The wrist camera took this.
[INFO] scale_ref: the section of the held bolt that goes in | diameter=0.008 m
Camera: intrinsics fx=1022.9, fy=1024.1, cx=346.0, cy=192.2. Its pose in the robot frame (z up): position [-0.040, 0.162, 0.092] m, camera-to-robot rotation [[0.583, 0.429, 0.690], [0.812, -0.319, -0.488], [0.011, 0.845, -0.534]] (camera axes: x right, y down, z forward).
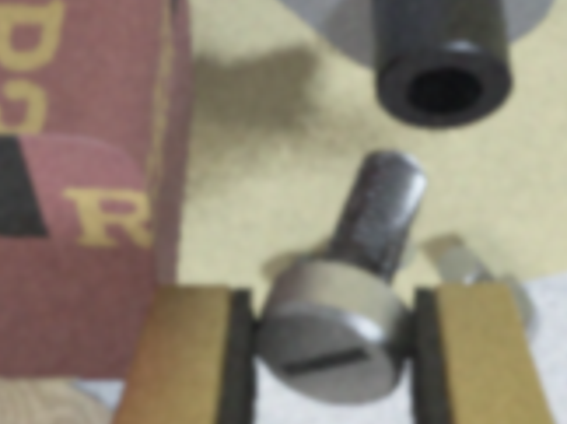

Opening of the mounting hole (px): (443, 91)
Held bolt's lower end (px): (393, 173)
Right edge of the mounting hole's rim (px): (483, 89)
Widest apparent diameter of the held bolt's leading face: 68 px
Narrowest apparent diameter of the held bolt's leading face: 49 px
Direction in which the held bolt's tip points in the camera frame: [0.27, -0.66, 0.70]
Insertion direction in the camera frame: [-0.01, -0.85, 0.53]
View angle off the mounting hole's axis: 52°
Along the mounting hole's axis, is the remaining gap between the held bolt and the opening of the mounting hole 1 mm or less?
No
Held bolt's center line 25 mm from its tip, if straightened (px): (402, 382)
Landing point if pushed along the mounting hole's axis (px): (390, 107)
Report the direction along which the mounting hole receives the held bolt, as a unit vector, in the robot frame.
[0.00, 0.00, -1.00]
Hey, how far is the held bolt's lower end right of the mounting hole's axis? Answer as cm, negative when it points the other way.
-0.63
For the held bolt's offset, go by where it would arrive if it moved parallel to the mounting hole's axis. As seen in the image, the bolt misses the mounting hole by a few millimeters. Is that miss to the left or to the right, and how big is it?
To the left, 6.3 mm
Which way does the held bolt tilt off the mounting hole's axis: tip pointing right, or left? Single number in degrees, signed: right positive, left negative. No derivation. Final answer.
15
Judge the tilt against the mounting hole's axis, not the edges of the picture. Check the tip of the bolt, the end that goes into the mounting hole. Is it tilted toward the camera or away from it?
Away from it
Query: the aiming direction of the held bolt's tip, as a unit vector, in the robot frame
[0.35, 0.09, -0.93]
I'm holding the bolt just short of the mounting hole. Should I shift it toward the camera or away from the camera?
I should shift it toward the camera.
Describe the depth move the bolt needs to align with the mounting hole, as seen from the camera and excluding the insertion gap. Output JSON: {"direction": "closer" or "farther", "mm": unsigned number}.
{"direction": "closer", "mm": 2.3}
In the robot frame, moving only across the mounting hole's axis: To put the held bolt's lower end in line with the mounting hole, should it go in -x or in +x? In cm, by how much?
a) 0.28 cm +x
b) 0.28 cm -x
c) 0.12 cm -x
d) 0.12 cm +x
d
